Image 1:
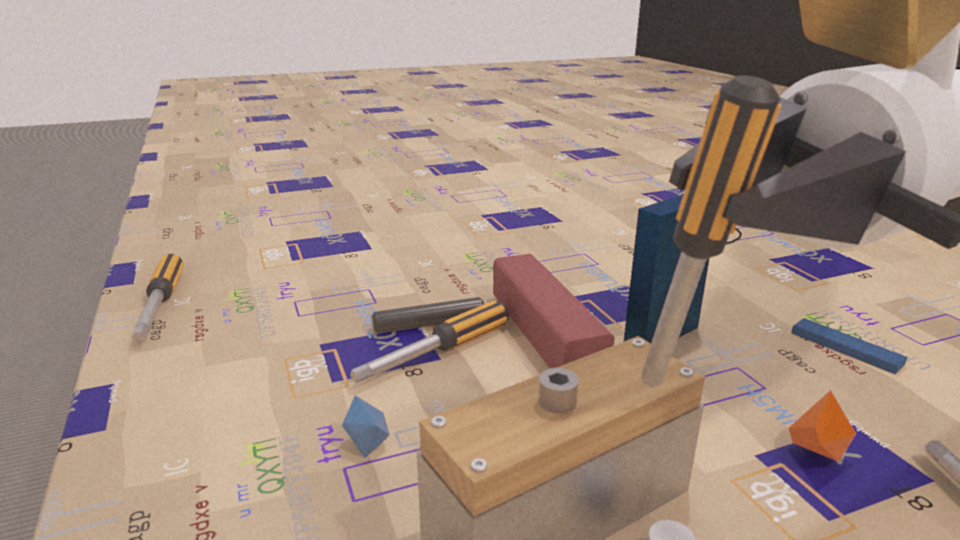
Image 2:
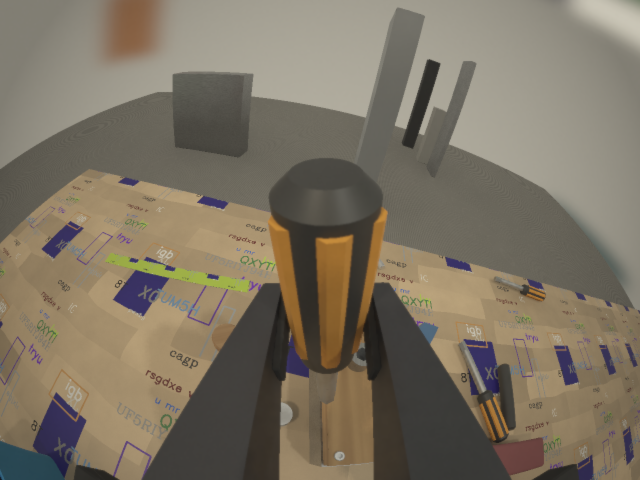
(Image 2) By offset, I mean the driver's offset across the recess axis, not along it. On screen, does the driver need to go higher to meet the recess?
Yes
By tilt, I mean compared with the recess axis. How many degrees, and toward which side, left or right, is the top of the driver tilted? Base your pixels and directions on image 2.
11.2 degrees, left
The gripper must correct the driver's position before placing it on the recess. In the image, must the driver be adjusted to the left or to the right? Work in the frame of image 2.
To the right
